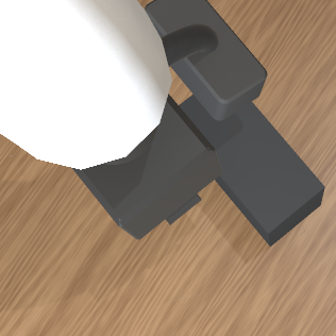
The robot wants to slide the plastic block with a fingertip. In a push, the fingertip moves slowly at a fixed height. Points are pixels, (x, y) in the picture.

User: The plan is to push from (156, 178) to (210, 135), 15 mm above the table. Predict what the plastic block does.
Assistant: It slides, and turns clockwise by about 25° (seen from above).
